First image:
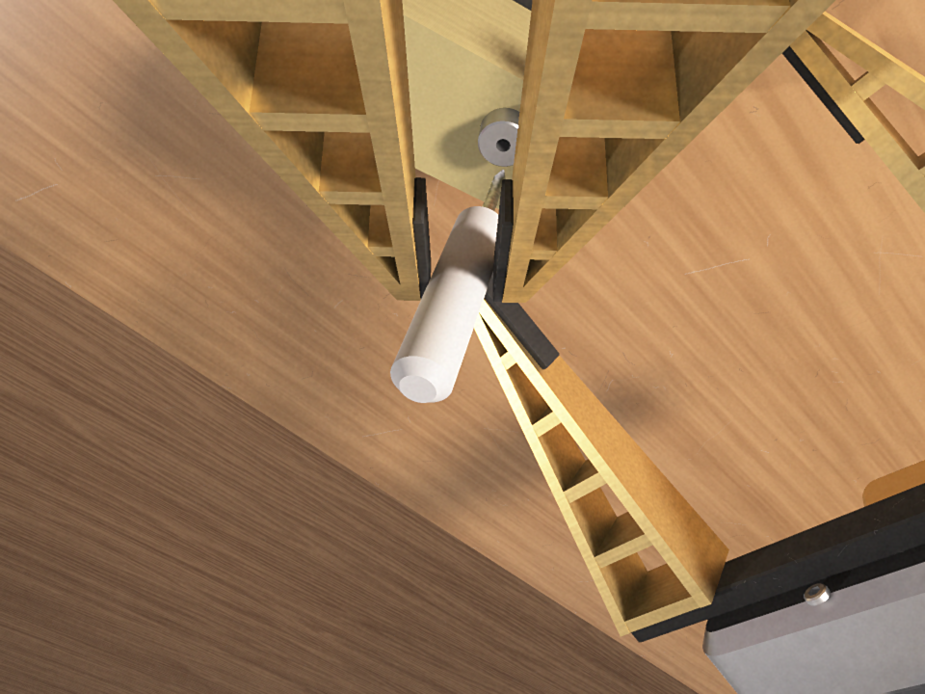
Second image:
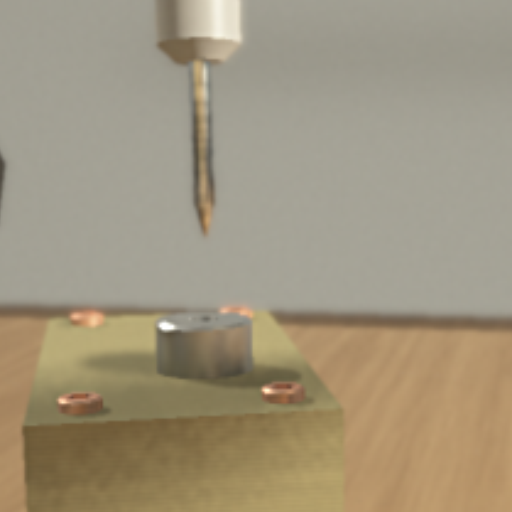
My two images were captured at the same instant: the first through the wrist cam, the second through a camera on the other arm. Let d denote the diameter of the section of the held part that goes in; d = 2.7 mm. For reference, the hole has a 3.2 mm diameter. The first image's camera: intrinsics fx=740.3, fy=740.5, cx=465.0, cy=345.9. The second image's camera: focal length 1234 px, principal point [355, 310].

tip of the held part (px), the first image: [503, 170]
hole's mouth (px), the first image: [503, 145]
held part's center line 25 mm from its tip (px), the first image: [477, 237]
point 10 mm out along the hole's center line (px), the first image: [499, 171]
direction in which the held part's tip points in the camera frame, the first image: [0.23, -0.67, 0.71]
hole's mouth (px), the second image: [203, 318]
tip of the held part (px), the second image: [205, 237]
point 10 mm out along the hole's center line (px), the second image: [201, 233]
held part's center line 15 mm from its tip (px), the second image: [200, 106]
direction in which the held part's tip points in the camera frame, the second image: [0.03, 1.00, 0.04]
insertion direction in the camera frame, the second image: [0.00, 0.99, 0.17]
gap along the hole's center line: 9.7 mm
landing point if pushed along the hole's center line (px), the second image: [207, 319]
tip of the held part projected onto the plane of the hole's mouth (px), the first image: [506, 145]
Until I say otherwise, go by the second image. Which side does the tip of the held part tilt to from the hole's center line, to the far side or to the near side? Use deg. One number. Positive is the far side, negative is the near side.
-8
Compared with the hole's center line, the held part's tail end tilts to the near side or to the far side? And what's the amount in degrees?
8° to the far side
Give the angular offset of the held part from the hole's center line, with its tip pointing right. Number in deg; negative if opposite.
1
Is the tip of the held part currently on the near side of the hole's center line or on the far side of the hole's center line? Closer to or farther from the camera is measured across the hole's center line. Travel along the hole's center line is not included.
near side
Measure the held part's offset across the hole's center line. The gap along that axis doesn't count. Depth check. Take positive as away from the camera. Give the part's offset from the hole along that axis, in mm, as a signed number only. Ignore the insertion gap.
-0.7
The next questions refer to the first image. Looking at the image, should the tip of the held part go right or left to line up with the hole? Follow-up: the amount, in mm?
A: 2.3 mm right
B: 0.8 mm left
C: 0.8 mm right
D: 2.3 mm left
B
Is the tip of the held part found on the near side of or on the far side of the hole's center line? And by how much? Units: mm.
0.1 mm to the near side
